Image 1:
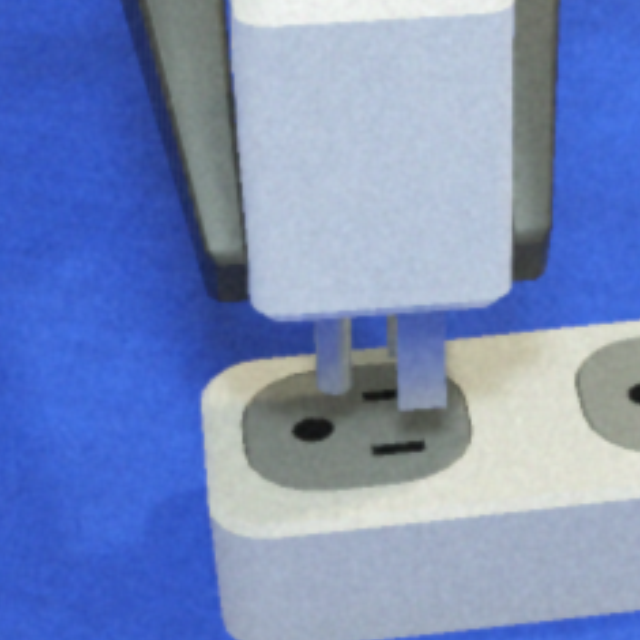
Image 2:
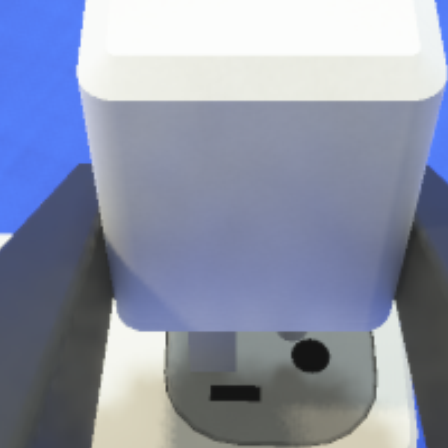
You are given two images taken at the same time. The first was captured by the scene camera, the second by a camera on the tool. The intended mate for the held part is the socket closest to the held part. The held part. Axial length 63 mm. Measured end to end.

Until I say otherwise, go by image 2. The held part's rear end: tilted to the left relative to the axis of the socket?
Yes
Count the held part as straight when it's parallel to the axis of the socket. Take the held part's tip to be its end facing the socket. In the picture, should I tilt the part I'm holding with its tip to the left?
Yes
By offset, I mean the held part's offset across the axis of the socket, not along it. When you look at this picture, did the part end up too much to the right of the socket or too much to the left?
left
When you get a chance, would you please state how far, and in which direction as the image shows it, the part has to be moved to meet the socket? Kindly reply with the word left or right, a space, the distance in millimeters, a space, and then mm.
right 3 mm
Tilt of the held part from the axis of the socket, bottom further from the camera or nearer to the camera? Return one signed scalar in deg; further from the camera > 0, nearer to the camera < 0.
0.9
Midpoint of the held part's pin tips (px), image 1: x=378, y=384
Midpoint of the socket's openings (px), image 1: x=356, y=425
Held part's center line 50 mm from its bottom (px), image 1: x=369, y=50
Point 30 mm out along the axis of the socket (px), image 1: x=341, y=237
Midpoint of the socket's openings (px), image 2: x=270, y=354
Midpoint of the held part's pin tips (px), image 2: x=250, y=328
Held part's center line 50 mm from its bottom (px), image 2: x=258, y=83
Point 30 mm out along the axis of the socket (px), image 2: x=288, y=234
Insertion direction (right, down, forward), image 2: [-0.04, 0.61, 0.79]
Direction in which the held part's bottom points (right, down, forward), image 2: [0.00, 0.61, 0.79]
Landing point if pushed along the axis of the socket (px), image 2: x=247, y=351
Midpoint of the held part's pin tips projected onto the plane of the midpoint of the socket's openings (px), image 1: x=381, y=424
